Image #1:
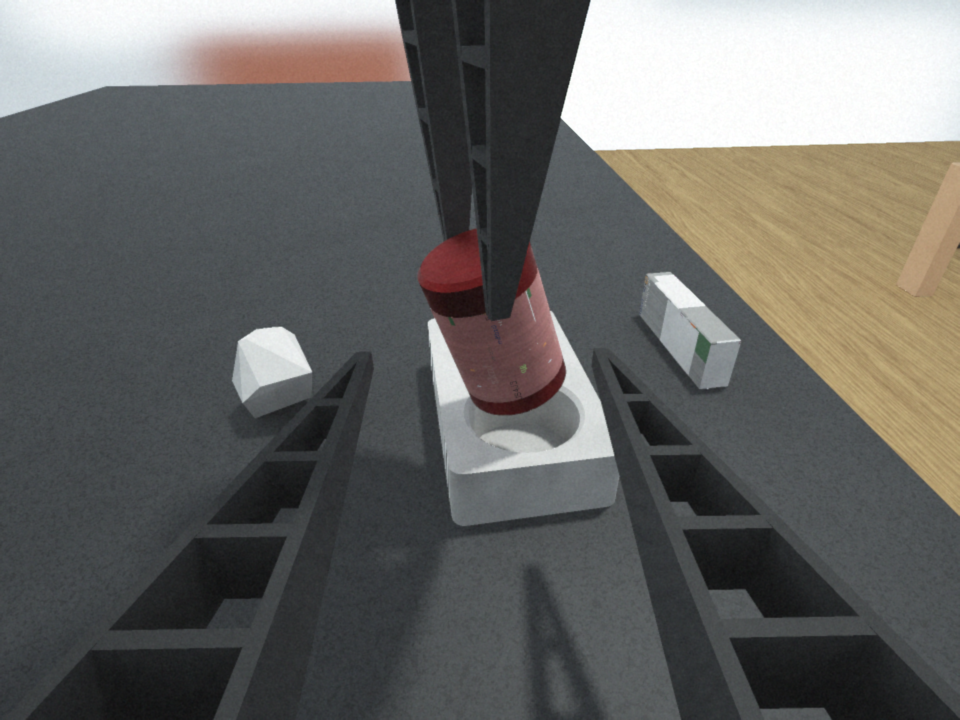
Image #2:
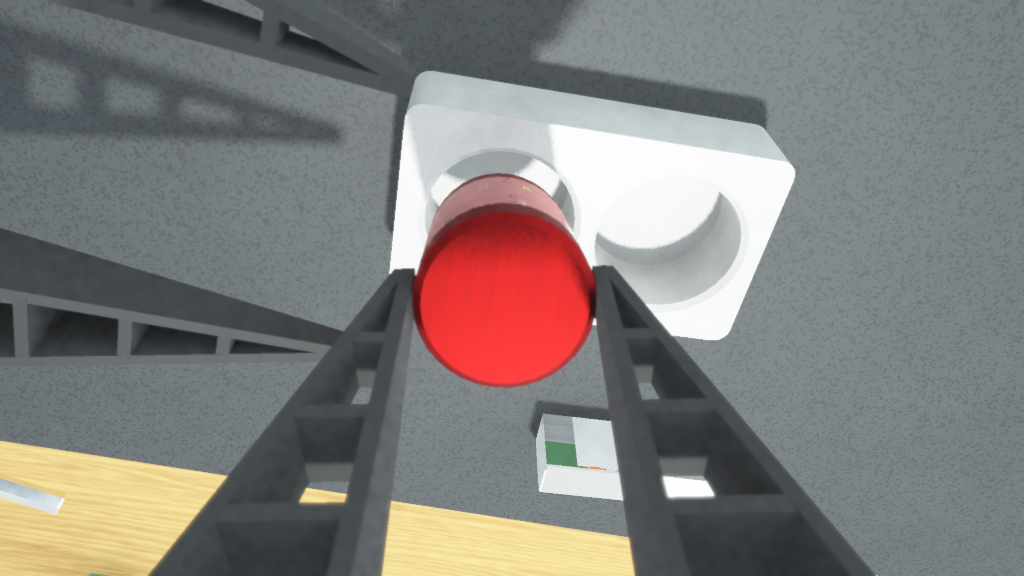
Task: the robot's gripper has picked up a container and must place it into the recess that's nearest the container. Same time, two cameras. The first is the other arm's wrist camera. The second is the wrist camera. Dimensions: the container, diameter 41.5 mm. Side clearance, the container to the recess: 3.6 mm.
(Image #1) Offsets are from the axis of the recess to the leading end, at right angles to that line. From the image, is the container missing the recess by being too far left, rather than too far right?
Yes
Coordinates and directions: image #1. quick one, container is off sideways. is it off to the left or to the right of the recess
to the left
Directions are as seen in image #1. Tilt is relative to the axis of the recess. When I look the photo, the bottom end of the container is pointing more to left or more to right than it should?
right
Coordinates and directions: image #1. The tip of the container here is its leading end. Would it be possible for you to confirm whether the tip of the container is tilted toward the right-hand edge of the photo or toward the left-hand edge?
It is tilted toward the right-hand edge.
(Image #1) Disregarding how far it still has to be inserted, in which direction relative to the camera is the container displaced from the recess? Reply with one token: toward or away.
toward
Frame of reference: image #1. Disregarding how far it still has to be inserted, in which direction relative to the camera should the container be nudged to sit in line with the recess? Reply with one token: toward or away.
away
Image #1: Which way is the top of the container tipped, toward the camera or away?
toward
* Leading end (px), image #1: (518, 382)
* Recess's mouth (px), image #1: (524, 410)
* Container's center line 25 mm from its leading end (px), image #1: (501, 336)
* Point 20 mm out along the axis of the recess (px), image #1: (525, 373)
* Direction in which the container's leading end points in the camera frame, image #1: [0.30, 0.74, 0.60]
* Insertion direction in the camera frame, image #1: [0.00, 0.82, 0.57]
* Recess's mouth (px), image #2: (499, 224)
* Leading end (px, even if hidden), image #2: (498, 241)
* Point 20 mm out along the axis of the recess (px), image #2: (499, 257)
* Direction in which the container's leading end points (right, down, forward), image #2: [-0.04, -0.29, 0.96]
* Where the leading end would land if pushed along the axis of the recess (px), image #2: (498, 215)
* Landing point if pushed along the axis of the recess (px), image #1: (517, 412)
